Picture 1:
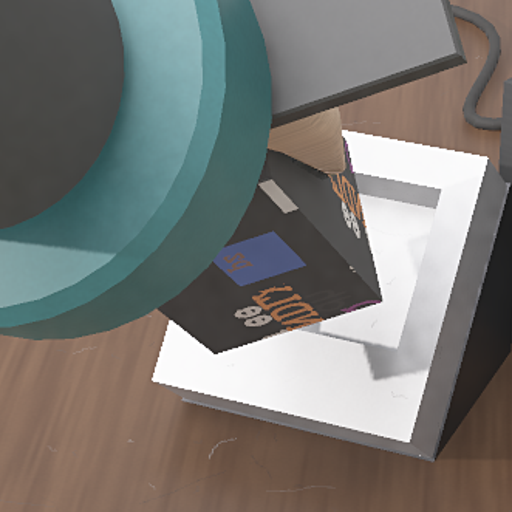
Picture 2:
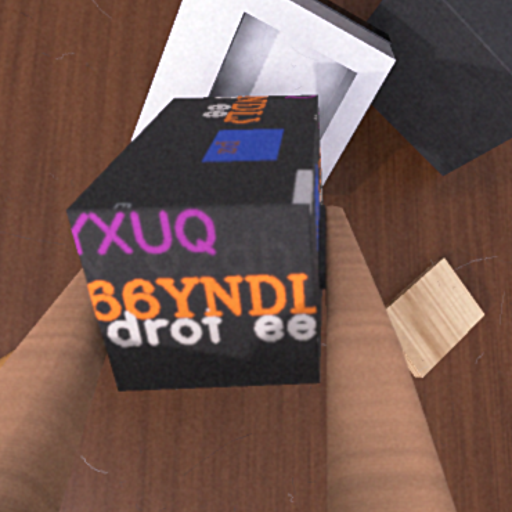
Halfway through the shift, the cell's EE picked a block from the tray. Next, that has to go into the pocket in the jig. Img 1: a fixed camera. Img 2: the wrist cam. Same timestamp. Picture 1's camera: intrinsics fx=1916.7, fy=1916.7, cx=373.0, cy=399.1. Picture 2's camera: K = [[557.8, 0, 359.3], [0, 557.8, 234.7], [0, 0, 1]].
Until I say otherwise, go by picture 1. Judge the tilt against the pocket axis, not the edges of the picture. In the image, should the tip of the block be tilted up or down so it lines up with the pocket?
up
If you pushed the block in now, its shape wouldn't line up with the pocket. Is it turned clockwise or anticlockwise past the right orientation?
It's turned anticlockwise past it.
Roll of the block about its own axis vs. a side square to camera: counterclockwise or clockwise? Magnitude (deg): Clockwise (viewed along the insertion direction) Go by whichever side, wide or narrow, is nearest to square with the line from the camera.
Clockwise, 30 degrees
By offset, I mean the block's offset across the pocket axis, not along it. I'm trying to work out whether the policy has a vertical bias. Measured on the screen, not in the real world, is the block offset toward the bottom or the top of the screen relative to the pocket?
Bottom
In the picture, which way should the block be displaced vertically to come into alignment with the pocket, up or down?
Up
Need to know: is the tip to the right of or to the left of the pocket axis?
Left
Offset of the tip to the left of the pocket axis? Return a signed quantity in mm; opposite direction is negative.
2.6
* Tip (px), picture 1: (281, 247)
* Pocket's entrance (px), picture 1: (340, 253)
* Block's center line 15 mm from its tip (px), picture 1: (257, 222)
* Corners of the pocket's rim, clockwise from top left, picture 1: (286, 158), (441, 189), (396, 352), (240, 316)
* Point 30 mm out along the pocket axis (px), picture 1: (299, 215)
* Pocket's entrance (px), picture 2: (276, 97)
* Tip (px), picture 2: (253, 163)
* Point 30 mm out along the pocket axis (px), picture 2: (268, 132)
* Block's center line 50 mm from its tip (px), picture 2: (223, 253)
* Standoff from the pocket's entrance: 34.0 mm
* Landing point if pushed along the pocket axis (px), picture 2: (264, 119)
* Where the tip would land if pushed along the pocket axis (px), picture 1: (329, 288)
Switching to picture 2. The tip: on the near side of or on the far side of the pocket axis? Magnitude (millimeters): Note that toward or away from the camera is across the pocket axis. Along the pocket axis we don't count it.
Far side, 8.4 mm
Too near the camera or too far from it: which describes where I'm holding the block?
Too far from it.
